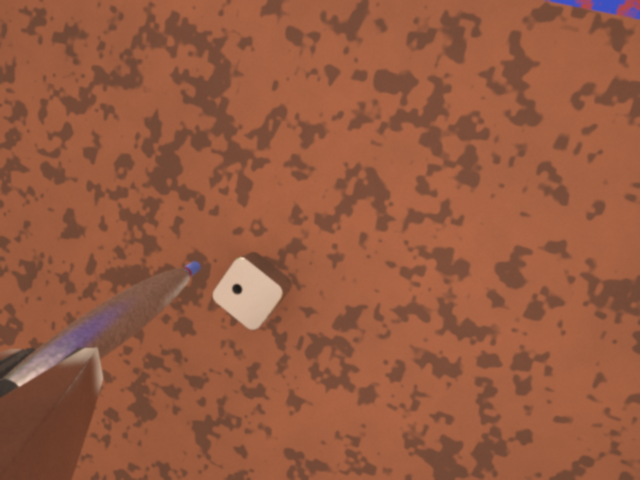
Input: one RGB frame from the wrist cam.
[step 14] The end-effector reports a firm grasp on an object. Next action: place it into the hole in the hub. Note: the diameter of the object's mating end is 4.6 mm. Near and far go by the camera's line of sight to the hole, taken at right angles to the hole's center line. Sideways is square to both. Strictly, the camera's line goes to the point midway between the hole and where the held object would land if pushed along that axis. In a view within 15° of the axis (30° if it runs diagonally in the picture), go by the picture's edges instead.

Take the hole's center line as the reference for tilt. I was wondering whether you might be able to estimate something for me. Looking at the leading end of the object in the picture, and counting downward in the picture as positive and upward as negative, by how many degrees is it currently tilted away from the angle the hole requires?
-7°

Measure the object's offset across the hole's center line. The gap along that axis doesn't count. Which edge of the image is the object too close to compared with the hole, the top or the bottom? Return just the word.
top

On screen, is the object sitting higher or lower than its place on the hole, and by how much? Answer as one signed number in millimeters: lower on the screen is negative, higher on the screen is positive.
+18 mm
